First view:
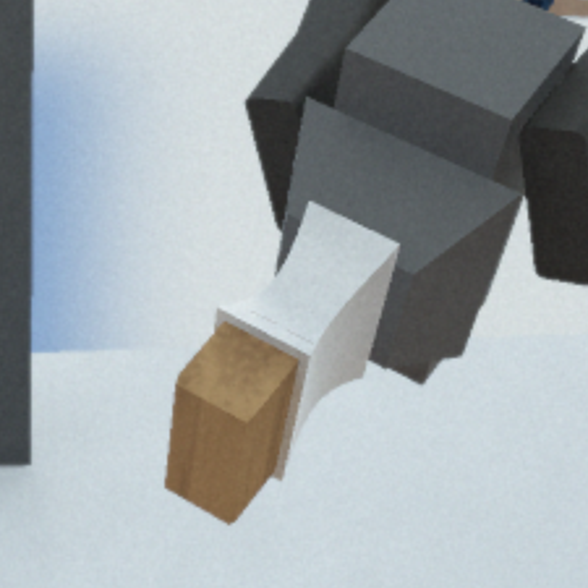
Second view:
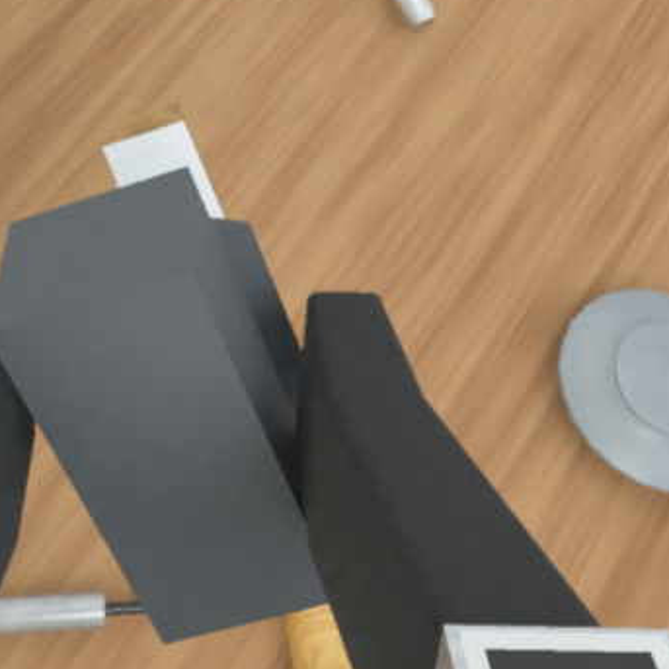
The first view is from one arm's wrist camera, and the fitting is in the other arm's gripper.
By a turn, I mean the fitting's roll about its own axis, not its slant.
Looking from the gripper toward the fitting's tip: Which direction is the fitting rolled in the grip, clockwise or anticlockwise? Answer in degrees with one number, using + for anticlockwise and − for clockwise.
21.5

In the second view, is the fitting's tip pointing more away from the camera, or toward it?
away
